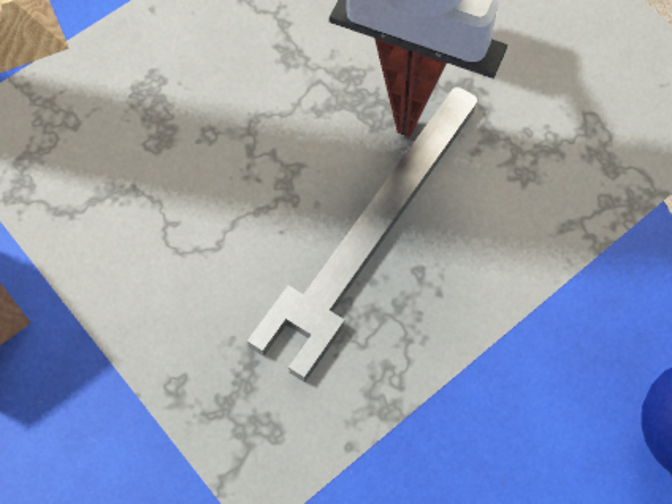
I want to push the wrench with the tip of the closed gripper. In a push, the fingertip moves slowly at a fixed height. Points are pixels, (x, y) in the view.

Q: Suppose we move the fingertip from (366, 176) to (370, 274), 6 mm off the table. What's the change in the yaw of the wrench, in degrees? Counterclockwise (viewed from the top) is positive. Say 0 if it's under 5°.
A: 0
